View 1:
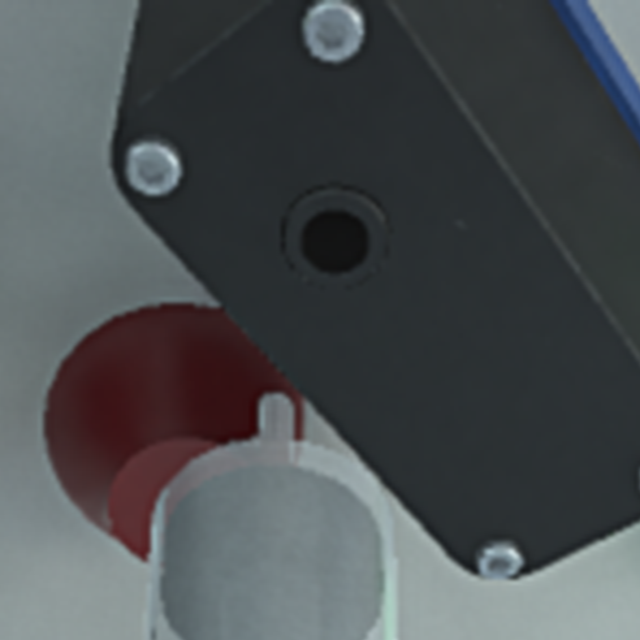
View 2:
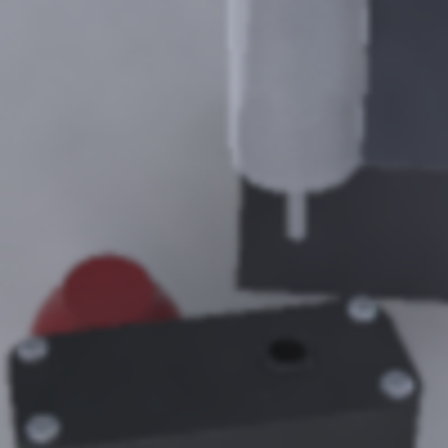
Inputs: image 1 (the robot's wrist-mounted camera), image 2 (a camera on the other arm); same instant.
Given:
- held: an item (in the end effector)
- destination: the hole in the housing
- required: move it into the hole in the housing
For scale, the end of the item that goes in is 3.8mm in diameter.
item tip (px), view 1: [275, 407]
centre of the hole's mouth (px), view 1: [335, 242]
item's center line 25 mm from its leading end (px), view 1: [271, 593]
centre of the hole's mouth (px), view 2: [287, 350]
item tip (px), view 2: [295, 233]
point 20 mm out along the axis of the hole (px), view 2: [290, 266]
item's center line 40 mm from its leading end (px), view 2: [297, 43]
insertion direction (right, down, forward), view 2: [0.03, 0.82, 0.57]
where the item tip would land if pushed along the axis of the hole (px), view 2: [291, 335]
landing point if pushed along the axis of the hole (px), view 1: [291, 251]

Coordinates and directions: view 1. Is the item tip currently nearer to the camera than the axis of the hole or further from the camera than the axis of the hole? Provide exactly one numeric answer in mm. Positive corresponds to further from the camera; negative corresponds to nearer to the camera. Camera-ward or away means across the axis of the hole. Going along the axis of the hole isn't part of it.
2

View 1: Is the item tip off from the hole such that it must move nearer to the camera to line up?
yes

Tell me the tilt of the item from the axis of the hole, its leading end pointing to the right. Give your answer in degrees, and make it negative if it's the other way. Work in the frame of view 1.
-3.0

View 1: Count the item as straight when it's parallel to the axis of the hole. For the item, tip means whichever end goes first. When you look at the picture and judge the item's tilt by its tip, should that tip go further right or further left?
The tip should go further right.

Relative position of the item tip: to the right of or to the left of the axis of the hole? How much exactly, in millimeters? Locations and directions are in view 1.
left, 4 mm

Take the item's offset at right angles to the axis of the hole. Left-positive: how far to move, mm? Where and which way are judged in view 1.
-4 mm
